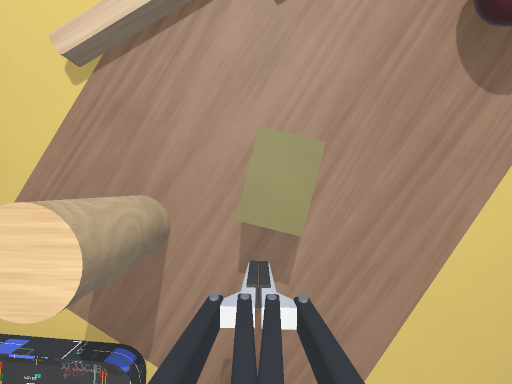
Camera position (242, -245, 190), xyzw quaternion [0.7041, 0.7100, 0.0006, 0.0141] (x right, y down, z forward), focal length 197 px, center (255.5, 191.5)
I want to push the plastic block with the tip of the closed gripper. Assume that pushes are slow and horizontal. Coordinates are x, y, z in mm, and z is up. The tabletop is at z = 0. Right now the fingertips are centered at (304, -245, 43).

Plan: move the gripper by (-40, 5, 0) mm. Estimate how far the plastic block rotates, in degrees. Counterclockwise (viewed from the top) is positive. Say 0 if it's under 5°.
0

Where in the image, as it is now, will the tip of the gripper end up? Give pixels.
(266, 216)

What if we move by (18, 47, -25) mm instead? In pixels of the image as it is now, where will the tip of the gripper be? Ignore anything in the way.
(312, 278)

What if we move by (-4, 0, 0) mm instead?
(258, 263)

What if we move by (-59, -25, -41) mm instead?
(232, 189)

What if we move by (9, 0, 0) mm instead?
(258, 281)

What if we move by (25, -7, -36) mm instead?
(250, 279)
